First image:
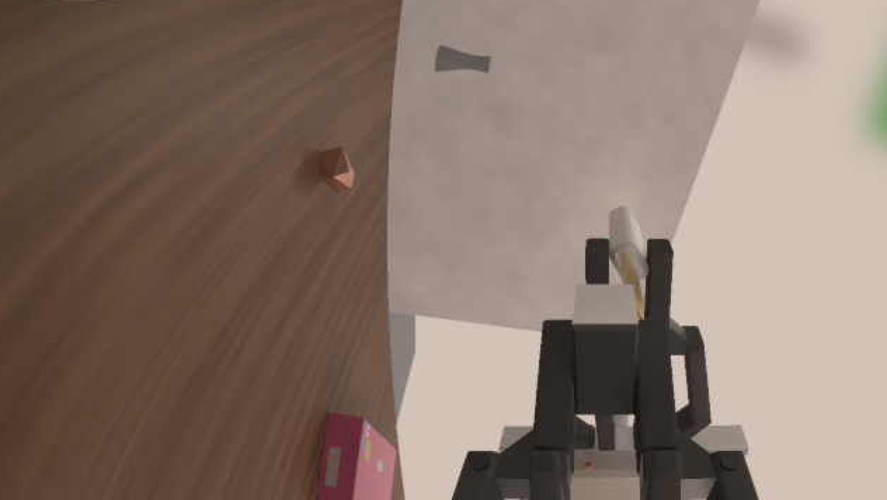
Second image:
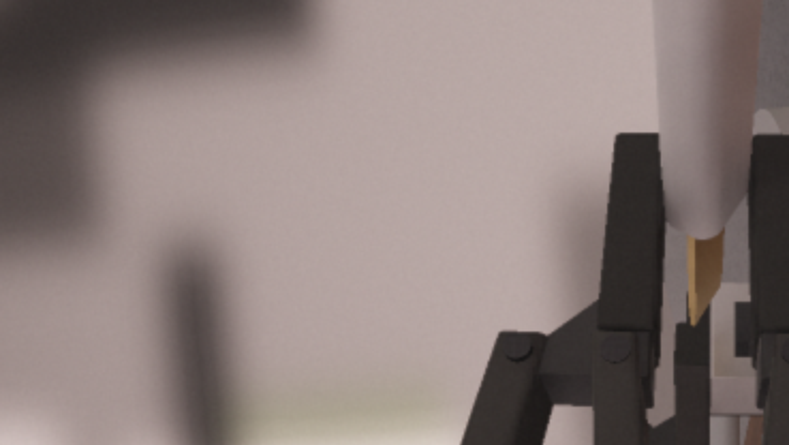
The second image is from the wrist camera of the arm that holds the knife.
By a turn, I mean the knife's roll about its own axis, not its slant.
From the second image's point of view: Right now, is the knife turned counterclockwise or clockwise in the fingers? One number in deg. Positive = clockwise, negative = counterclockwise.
29.5
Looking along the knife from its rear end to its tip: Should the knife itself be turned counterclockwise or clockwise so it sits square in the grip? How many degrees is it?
29.5° counterclockwise
